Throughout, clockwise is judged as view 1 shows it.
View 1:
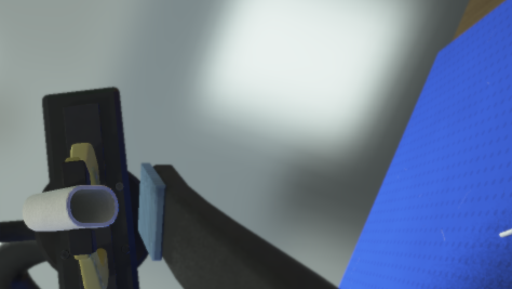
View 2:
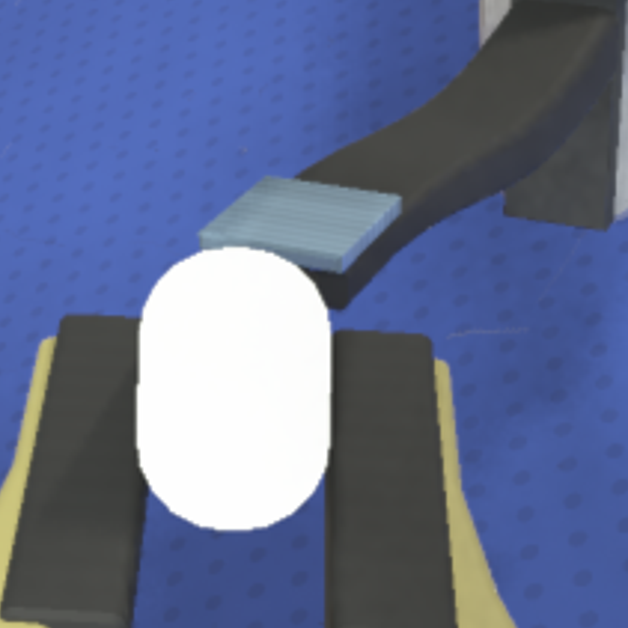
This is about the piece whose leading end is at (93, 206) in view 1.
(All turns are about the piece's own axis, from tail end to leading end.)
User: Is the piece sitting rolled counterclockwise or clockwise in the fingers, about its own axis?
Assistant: Clockwise
